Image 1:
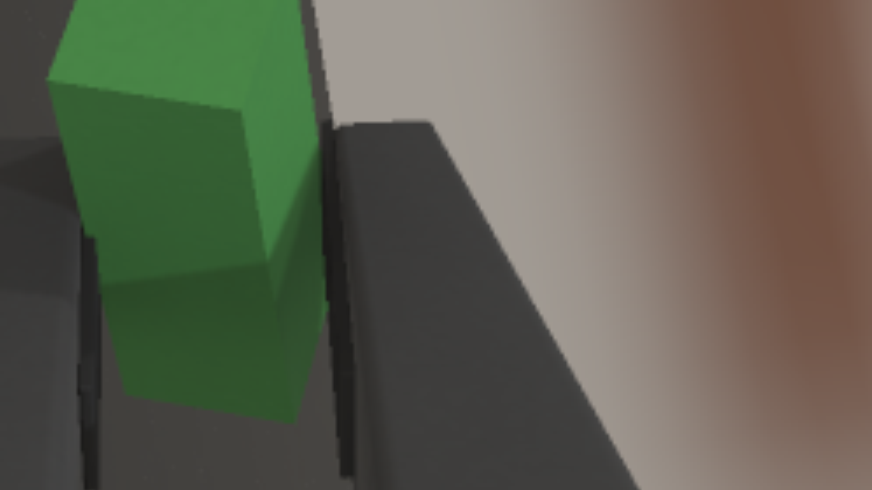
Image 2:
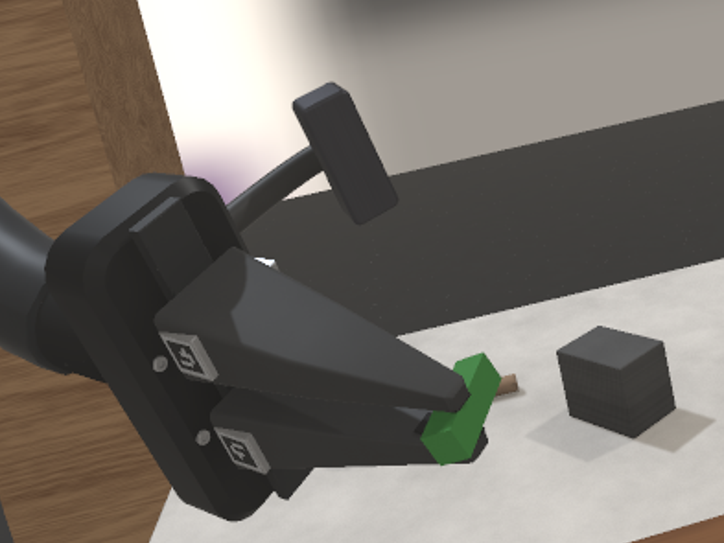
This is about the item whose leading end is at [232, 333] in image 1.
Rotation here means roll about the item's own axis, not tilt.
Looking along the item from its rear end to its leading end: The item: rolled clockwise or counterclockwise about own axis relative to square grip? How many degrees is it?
17 degrees clockwise
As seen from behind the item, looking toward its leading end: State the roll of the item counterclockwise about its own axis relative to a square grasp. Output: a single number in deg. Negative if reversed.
-17
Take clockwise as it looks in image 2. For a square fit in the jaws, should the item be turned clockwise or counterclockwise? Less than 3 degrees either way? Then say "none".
clockwise
